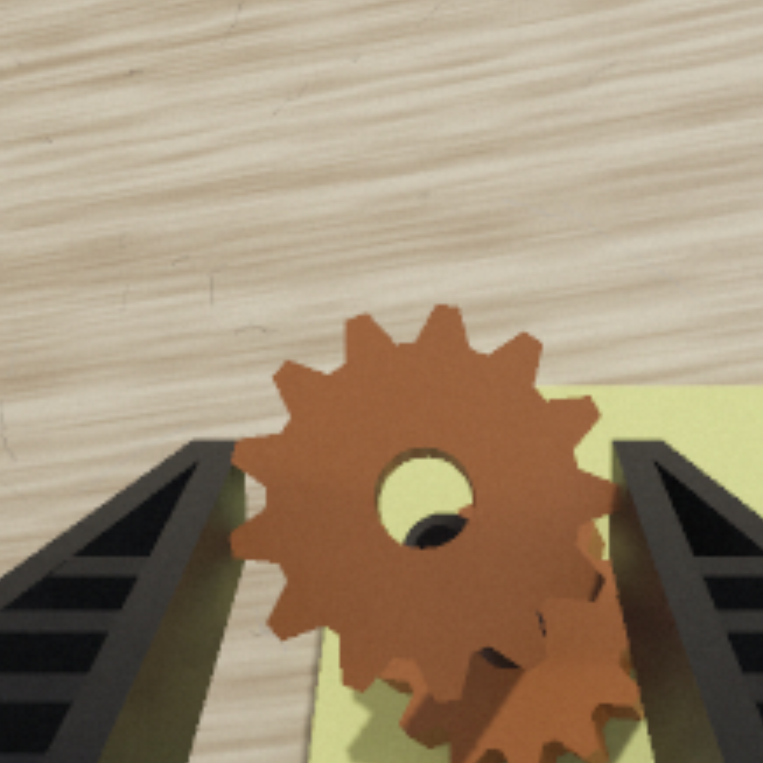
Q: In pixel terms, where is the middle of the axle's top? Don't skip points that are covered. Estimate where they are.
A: [437, 549]

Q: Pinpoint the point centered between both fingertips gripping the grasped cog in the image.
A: [427, 495]

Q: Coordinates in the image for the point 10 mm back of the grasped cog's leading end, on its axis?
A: [424, 497]

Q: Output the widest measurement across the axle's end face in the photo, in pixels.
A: 50 px

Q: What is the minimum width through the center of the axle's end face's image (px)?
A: 47 px

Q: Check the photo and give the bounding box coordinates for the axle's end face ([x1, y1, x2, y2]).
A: [413, 525, 461, 573]

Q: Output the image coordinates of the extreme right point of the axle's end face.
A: [461, 547]

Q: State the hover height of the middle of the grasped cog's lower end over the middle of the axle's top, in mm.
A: 6.8 mm

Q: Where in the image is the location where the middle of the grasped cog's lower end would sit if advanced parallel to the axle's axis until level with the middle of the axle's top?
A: [442, 525]

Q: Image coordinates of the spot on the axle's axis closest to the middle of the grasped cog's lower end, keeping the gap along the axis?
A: [420, 529]

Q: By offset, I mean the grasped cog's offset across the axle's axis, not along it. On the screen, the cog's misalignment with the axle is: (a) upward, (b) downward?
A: (a) upward

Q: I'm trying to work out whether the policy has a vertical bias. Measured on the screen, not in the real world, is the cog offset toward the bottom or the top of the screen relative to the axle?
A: Top

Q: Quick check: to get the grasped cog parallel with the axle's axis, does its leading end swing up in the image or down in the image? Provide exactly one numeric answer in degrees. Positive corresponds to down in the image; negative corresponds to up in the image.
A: 14

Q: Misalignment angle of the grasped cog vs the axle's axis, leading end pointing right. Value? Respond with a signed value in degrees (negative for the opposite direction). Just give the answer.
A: -12

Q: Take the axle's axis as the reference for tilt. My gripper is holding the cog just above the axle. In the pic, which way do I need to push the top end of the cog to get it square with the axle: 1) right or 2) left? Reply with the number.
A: 2
